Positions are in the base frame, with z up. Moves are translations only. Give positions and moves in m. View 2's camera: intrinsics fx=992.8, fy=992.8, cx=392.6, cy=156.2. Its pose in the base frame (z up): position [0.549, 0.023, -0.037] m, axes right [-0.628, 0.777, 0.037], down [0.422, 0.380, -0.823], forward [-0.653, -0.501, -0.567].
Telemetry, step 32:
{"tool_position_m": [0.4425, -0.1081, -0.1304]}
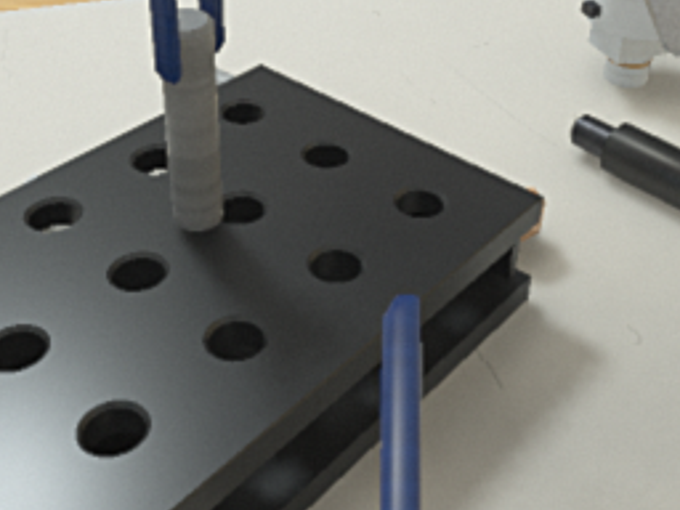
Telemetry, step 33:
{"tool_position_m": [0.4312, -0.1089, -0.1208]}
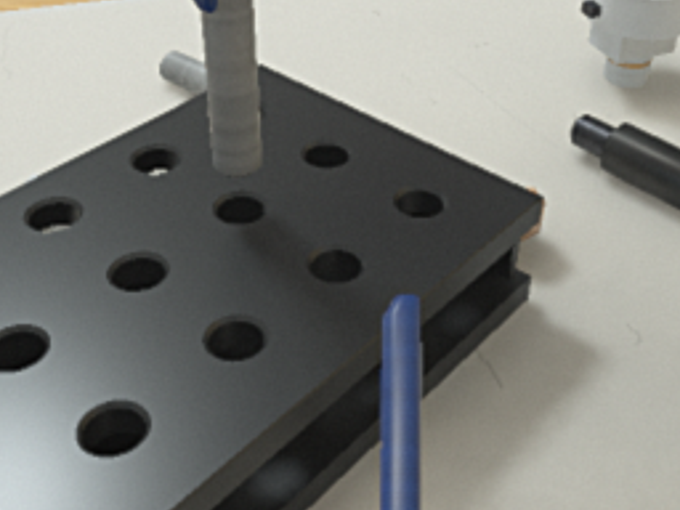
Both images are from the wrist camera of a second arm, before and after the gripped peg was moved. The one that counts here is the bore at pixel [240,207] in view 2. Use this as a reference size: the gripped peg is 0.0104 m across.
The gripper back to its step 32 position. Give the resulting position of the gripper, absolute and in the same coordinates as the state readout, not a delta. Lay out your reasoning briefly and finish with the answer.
Now at [0.4312, -0.1089, -0.1208]
Move by [0.0113, 0.0008, -0.0096]
x: 0.4312 + 0.0113 = 0.4425
y: -0.1089 + 0.0008 = -0.1081
z: -0.1208 - 0.0096 = -0.1304
=> [0.4425, -0.1081, -0.1304]
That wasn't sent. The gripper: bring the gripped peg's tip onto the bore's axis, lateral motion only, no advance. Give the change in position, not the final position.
[0.0000, -0.0001, 0.0000]
